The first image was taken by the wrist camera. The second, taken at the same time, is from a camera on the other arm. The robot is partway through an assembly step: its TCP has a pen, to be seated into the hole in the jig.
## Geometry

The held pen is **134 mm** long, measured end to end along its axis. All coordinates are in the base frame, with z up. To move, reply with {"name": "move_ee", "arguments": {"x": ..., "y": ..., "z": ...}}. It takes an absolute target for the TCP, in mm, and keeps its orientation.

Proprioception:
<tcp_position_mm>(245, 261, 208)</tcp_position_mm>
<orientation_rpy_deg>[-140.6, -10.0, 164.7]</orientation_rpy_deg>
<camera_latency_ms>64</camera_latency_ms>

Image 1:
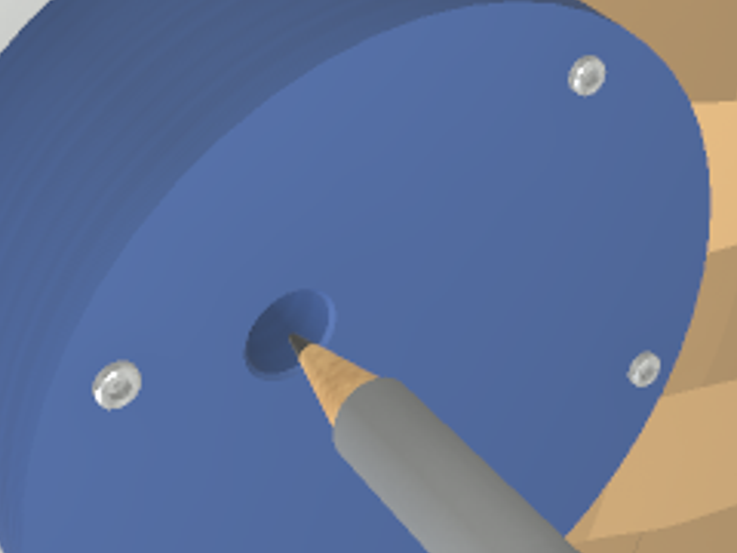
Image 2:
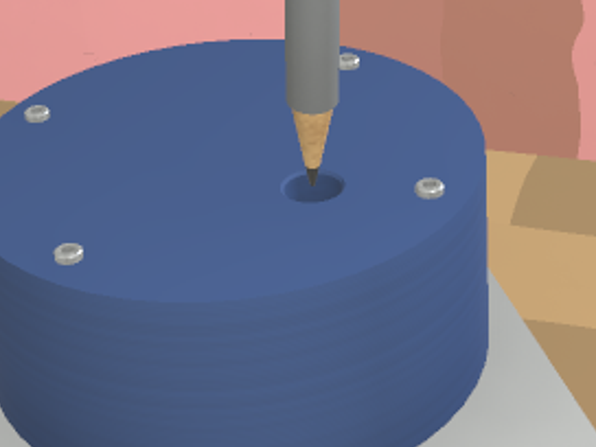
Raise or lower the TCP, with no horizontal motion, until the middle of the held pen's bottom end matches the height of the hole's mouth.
{"name": "move_ee", "arguments": {"x": 245, "y": 261, "z": 208}}

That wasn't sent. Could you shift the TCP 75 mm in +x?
{"name": "move_ee", "arguments": {"x": 320, "y": 261, "z": 208}}
